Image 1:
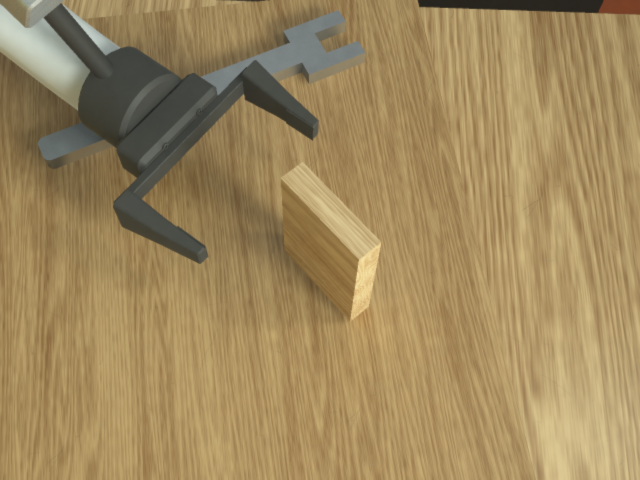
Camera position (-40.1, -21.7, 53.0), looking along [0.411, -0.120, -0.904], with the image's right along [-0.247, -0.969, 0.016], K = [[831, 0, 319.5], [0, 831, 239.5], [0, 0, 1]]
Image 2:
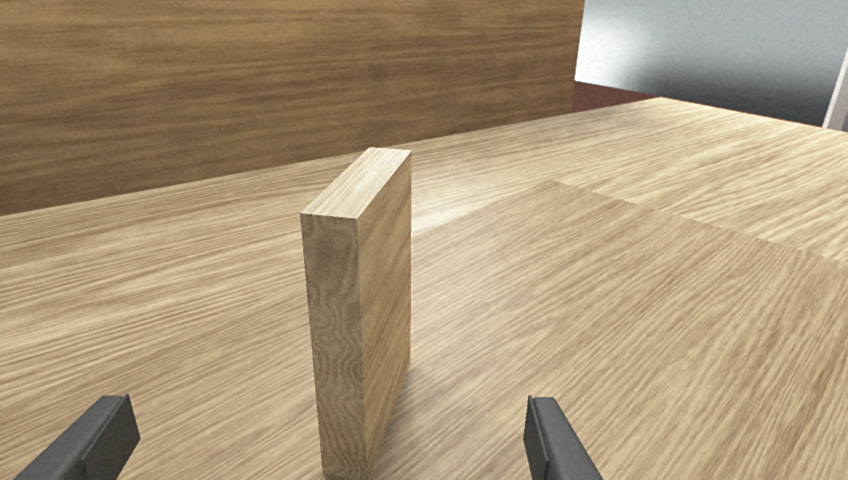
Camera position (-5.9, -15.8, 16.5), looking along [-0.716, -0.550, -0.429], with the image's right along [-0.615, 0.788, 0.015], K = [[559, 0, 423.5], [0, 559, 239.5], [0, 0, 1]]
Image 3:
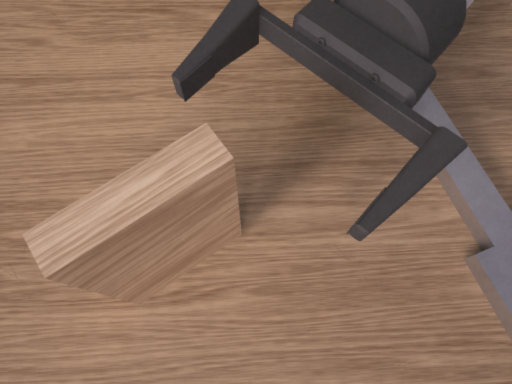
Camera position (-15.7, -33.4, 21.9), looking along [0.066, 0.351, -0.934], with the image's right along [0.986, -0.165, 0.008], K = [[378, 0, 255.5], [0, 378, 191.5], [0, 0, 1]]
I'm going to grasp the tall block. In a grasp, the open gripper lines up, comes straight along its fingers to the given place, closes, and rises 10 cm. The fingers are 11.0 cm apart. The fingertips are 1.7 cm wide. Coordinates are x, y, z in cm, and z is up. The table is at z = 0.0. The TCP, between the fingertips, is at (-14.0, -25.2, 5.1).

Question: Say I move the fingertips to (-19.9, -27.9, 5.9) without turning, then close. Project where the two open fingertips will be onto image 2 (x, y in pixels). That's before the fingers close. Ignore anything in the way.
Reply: (248, 282) and (539, 284)

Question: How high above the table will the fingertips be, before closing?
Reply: 5.9 cm

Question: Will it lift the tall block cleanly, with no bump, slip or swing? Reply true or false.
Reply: true

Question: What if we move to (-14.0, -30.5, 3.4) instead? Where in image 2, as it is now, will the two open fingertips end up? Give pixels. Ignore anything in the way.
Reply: (68, 385) and (386, 387)

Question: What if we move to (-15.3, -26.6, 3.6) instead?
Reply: (162, 410) and (502, 411)

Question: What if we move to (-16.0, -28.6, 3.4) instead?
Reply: (152, 380) and (464, 381)
